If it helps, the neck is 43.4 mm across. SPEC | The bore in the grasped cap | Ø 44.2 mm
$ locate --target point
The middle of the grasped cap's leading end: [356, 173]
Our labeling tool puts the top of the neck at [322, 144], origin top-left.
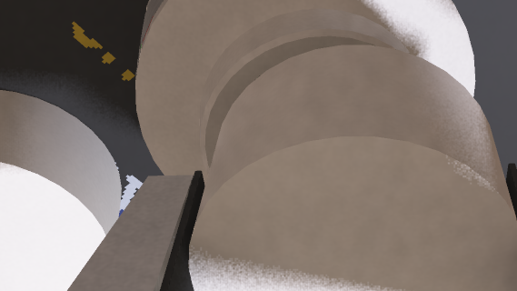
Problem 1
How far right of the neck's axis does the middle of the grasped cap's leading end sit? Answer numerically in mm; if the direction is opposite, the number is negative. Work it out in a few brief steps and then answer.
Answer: Leading end at [356, 173], neck at [322, 144]
Gap along the axis ≈ 9.4 mm
Pushed straight on, it lands at [347, 144]
Its miss has a component of 23.7 px right
Scale that way ≈ 5.48 px/mm
Offset = 23.7 / 5.48 = 4.3 mm
Final answer: 4.3
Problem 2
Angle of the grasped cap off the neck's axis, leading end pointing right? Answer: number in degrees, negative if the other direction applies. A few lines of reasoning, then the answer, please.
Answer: Leading end at [356, 173]
20 mm back along its center line: [357, 251]
If it were straight, that would be at [380, 249]
The difference has a component of 22.4 px left
At about 6.62 px/mm, that's 22.4 / 6.62 = 3.4 mm
Its back end leans asin(3.4 / 20) = 10° that way, so its leading end points right
Final answer: 10
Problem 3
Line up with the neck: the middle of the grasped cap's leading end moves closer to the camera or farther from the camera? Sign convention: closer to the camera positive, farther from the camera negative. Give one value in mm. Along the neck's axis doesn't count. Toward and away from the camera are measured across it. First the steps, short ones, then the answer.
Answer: Leading end at [356, 173], neck at [322, 144]
Gap along the axis ≈ 9.4 mm
Pushed straight on, it lands at [347, 144]
Its miss has a component of 6.2 px farther from the camera
Scale that way ≈ 4.59 px/mm
Offset = 6.2 / 4.59 = 1.4 mm
Final answer: 1.4
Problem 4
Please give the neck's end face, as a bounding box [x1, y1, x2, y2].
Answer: [205, 36, 432, 232]
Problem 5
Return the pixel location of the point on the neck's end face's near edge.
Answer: [291, 41]
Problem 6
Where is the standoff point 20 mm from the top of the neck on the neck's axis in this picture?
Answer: [340, 212]
